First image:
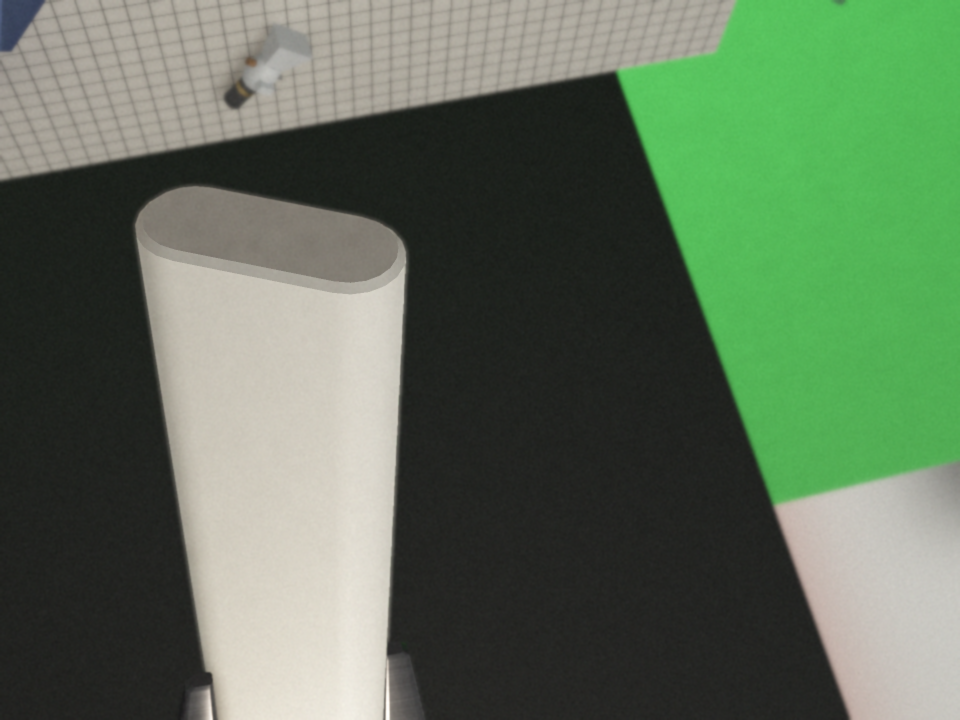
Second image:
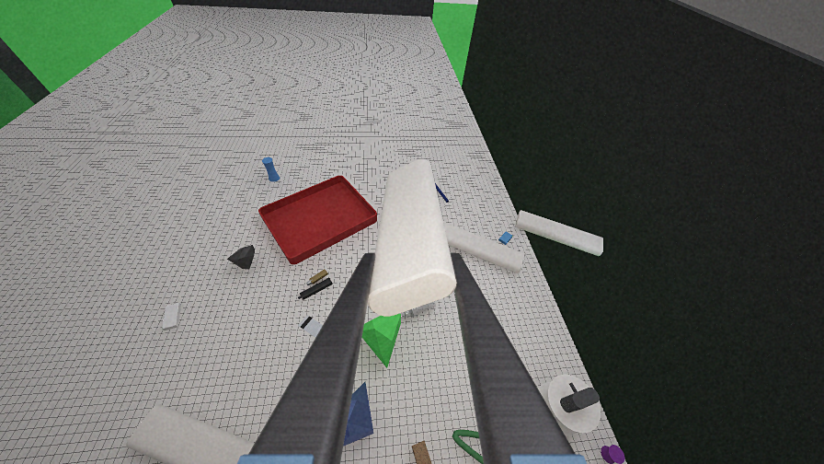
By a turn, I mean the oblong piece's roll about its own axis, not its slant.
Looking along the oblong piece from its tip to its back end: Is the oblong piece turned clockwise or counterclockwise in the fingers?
Clockwise

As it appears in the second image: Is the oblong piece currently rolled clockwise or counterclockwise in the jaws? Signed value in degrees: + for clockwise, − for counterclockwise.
-25.2

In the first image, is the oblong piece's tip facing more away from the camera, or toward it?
Toward

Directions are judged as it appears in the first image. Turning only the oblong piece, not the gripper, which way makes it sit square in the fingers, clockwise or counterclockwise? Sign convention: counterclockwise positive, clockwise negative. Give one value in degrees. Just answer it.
+25.2

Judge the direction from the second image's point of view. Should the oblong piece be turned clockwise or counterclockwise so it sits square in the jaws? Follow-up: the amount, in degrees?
Clockwise, 25.2°
